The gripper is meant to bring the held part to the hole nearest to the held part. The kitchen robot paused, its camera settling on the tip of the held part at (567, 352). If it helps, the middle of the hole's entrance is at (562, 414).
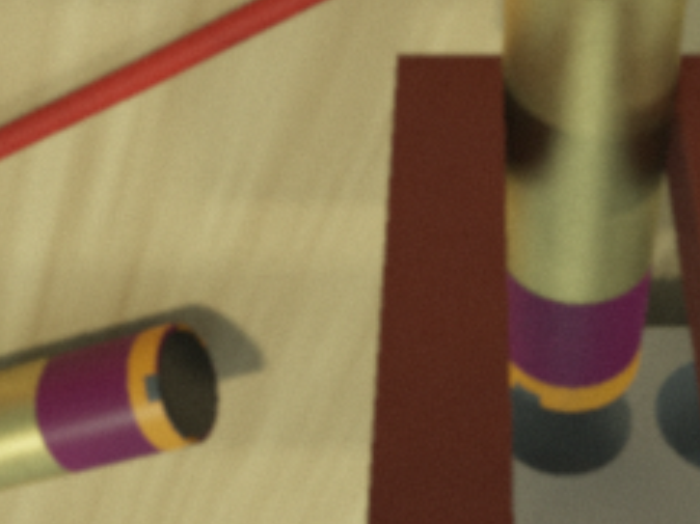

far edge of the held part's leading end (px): (571, 296)
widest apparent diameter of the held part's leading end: 143 px
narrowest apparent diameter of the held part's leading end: 115 px
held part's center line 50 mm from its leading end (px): (590, 55)
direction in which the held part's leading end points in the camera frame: [0.00, 0.76, 0.65]
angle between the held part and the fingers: 90 deg
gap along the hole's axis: 13.6 mm
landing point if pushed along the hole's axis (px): (563, 414)

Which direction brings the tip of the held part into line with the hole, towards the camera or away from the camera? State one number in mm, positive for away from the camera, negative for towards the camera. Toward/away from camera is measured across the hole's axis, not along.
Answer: -0.1
